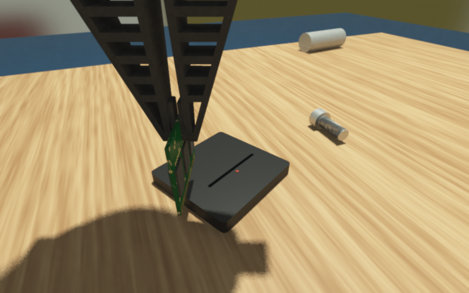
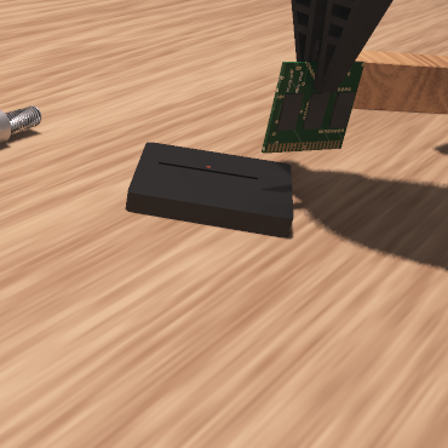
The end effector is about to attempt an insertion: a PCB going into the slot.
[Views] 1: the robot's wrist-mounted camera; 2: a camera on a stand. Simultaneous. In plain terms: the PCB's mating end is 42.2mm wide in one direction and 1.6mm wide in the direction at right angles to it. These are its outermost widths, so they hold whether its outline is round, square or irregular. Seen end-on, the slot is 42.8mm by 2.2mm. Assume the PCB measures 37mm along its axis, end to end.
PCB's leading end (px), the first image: (187, 182)
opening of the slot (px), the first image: (232, 169)
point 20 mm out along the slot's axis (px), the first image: (232, 142)
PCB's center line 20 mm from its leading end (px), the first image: (183, 151)
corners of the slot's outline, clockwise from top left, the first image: (207, 185), (251, 153), (254, 154), (210, 187)
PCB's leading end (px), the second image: (302, 150)
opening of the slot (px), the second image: (207, 170)
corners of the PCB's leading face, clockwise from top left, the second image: (261, 152), (338, 147), (340, 148), (264, 153)
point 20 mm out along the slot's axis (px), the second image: (215, 126)
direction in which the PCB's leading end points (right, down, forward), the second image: [-0.12, 0.89, 0.45]
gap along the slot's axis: 14.9 mm
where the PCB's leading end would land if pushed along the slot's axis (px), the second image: (294, 183)
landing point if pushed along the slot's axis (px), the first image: (190, 202)
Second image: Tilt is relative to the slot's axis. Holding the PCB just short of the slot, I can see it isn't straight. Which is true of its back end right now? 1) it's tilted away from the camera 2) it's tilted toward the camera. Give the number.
1
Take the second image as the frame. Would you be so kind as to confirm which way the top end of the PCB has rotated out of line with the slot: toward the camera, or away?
Away
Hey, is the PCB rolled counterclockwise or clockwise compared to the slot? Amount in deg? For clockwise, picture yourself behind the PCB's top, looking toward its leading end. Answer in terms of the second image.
39 degrees counterclockwise
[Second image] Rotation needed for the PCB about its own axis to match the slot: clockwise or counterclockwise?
clockwise
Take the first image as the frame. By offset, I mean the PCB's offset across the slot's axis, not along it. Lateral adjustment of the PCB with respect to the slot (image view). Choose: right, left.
Right
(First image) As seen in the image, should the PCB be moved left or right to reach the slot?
Right
